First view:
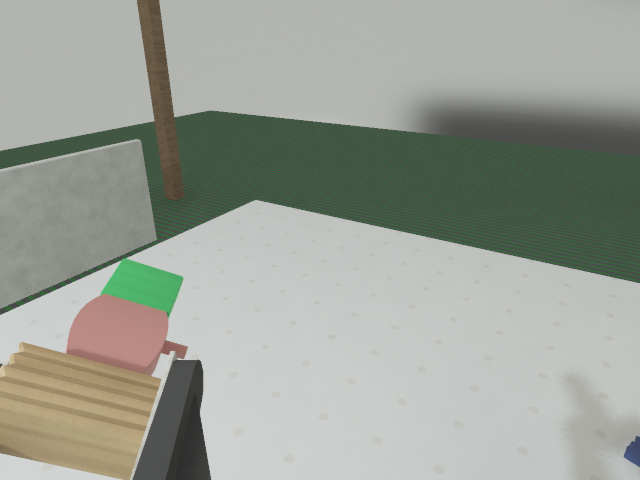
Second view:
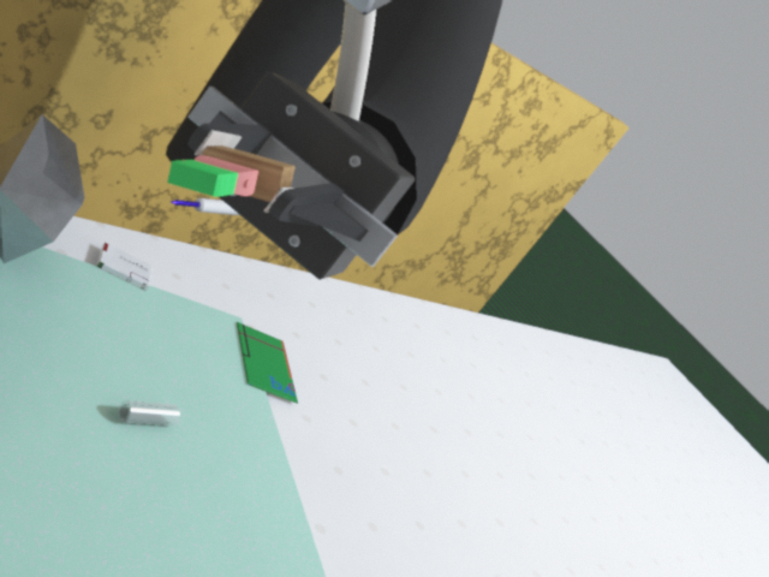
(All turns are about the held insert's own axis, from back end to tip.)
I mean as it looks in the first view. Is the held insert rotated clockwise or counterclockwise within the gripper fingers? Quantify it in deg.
23° clockwise
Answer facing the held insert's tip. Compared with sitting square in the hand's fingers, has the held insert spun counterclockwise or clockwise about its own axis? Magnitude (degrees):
23° counterclockwise
